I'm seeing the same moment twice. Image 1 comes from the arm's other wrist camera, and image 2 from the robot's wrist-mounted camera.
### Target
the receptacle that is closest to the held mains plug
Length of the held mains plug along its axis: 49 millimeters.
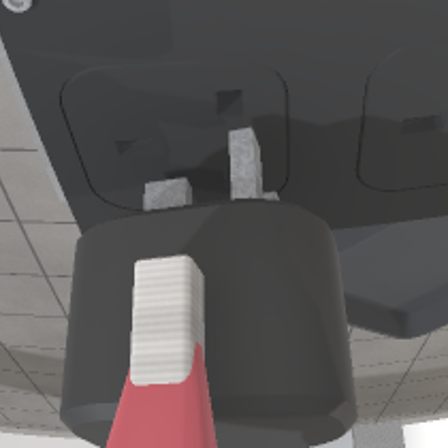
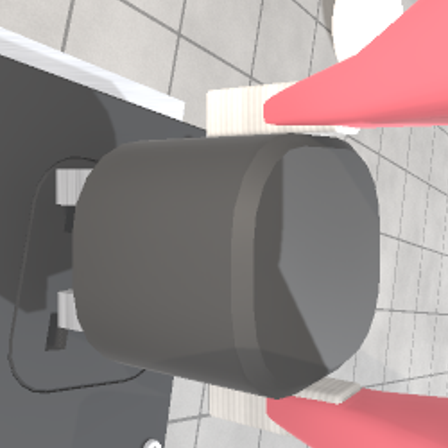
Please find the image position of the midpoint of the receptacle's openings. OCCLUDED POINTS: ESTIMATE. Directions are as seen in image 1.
[180, 145]

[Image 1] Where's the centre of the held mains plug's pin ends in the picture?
[207, 178]

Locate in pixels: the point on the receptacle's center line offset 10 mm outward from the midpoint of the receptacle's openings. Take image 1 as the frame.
[180, 190]

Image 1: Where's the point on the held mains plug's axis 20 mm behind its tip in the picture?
[208, 274]

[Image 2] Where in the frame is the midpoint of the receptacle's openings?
[105, 274]

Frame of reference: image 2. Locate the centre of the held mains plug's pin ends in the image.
[104, 242]

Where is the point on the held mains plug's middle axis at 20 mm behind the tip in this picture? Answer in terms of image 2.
[182, 248]

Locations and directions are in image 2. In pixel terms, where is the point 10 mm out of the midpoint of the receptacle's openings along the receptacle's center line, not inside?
[140, 280]

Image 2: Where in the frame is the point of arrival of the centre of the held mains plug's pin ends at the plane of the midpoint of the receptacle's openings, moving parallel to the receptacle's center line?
[94, 240]

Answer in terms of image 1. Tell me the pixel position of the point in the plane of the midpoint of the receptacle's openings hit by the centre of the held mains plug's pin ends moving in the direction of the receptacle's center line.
[207, 164]

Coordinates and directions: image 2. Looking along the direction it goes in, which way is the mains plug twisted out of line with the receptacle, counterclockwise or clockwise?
It's twisted 10° counterclockwise out of line.

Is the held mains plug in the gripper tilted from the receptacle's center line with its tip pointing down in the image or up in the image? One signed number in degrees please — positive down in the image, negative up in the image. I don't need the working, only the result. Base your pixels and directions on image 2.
2

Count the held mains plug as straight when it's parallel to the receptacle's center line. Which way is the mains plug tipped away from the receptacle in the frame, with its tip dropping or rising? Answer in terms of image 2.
dropping

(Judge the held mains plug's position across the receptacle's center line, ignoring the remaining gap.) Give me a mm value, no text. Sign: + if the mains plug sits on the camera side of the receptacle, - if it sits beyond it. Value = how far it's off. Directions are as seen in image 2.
5

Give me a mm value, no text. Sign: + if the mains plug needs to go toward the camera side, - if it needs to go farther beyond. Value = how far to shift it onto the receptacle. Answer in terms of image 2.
-5
